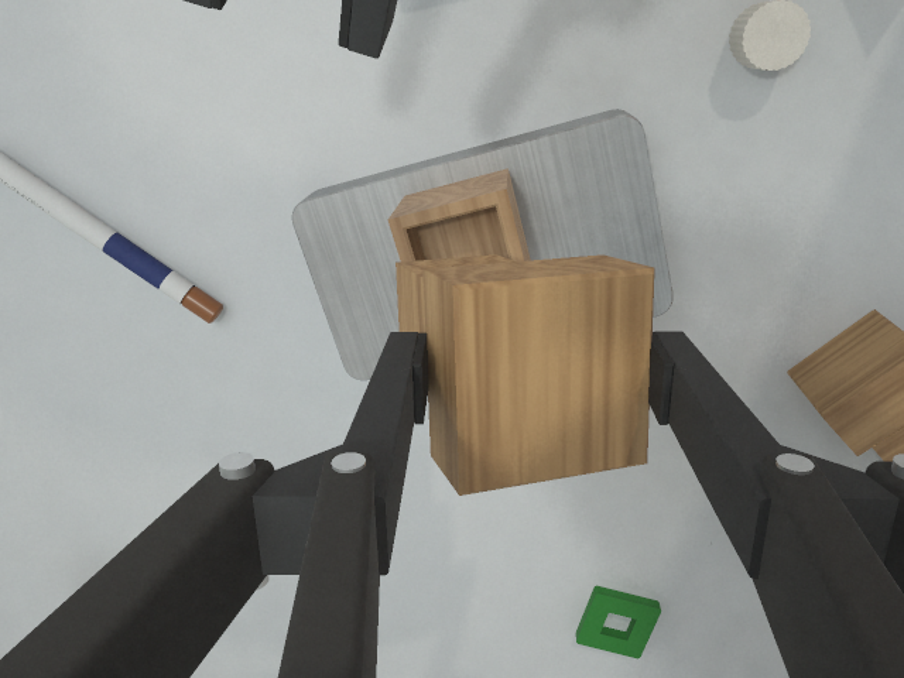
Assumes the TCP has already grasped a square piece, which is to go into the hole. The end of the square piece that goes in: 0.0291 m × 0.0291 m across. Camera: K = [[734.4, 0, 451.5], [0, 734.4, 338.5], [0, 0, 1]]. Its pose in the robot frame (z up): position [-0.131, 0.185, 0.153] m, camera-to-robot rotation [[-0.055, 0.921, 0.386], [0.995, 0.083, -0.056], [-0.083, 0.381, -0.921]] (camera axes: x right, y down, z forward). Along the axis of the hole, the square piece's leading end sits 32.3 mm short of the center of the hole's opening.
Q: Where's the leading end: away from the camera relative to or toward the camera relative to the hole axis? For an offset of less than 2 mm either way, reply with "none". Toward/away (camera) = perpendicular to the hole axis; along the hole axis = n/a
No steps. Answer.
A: away

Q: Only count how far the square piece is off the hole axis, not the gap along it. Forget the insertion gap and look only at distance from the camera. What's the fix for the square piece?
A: Move it toward the camera.

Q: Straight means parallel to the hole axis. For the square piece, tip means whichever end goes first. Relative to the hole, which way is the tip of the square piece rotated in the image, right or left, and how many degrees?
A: Left, 19.4 degrees

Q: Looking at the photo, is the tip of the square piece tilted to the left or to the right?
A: To the left.

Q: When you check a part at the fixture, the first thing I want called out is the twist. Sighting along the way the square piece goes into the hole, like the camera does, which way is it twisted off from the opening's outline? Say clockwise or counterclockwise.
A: clockwise

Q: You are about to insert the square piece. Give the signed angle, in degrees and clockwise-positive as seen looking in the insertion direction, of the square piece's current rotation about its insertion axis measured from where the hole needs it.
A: +14.6°

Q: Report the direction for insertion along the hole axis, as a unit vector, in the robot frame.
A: [0.00, 0.00, -1.00]

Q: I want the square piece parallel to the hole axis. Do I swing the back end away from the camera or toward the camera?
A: away

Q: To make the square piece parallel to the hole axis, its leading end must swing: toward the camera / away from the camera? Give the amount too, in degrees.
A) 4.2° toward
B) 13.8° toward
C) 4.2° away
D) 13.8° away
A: B

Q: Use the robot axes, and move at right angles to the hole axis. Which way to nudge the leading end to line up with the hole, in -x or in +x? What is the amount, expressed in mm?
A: -x, 4.4 mm

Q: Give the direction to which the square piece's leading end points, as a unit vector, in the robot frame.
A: [0.16, -0.37, -0.92]
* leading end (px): [448, 309]
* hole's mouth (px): [462, 262]
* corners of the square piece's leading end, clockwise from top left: [395, 262], [496, 254], [498, 354], [400, 365]
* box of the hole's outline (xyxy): [405, 206, 518, 314]
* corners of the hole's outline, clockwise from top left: [405, 229], [495, 206], [518, 294], [431, 314]
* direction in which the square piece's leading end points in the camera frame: [-0.30, -0.23, 0.93]
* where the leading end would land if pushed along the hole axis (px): [457, 275]
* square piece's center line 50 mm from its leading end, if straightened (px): [428, 388]
